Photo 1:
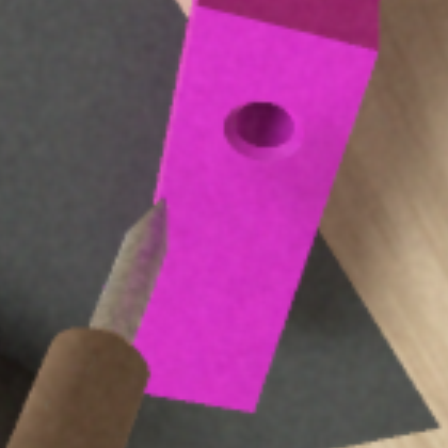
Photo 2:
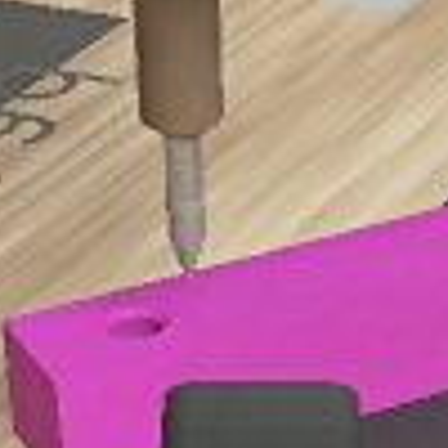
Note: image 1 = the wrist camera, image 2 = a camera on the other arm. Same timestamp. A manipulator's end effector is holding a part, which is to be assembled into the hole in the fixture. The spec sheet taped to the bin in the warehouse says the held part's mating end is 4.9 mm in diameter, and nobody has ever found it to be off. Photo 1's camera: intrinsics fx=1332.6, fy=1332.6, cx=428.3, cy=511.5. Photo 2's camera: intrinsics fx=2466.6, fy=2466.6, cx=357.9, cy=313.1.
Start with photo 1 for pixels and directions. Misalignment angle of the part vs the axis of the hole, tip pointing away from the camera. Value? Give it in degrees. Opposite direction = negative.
4
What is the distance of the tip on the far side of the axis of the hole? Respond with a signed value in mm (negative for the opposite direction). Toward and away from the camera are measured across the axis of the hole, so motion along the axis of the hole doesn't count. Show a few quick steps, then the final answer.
Photo 1: tip at x=163, y=199, hole at x=263, y=131
Photo 2: tip at x=189, y=278, hole at x=134, y=322
Let g be the gap along the axis, d the offset away from photo 1's camera, and s the offset to the right in photo 1
s ≈ -10.6 mm
In photo 1 it looks 9.0 mm out along the axis: 0.69 g + 0.73 d + 0.03 s = 9.0
In photo 2 it looks 7.5 mm across the axis (right is positive): 0.9 d - 0.43 s = 7.5
Solving: g = 10.0 mm, d = 3.3 mm
Answer: 3.3
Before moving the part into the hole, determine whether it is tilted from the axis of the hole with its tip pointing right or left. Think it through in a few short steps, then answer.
Tip at x=163, y=199
30 mm back along its center line: x=88, y=392
If it were straight, that would be at x=134, y=411
The difference has a component of 46.7 px left
At about 9.92 px/mm, that's 46.7 / 9.92 = 4.7 mm
Its rear end leans asin(4.7 / 30) = 9° that way, so its tip points right
Answer: Right
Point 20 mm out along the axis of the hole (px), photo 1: x=252, y=259
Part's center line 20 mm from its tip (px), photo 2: x=183, y=151
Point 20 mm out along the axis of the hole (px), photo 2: x=124, y=188
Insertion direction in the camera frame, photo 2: [0.03, 0.88, 0.47]
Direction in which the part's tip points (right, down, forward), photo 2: [0.00, 0.79, 0.61]
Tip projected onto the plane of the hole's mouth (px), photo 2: x=193, y=346
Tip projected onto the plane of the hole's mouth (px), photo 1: x=172, y=137
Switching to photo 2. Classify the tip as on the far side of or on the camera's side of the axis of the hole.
Camera's side
